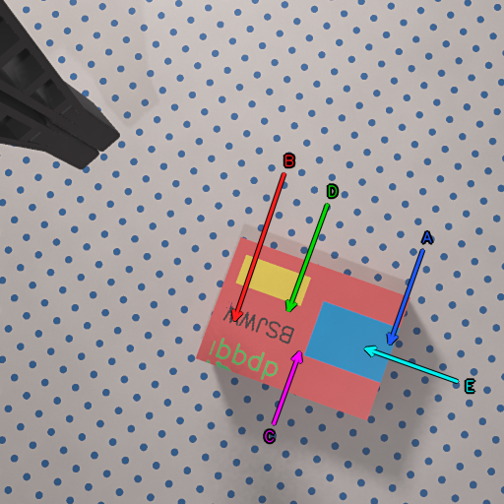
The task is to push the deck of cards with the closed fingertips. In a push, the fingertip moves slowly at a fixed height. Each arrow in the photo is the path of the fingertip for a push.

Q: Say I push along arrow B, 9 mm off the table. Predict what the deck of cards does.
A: It slides, and turns counterclockwise by about 45° (seen from above).
